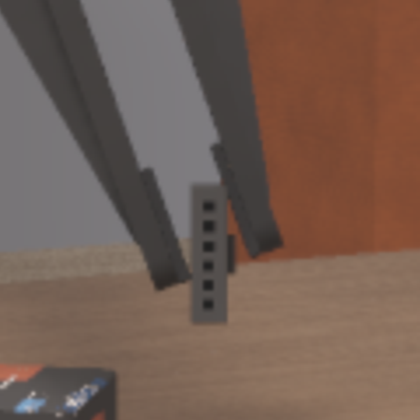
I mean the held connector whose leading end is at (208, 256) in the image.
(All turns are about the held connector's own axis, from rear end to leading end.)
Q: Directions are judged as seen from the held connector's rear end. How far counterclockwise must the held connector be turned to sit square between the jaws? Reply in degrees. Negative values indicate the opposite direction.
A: -19.6

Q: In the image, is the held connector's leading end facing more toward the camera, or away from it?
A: Toward
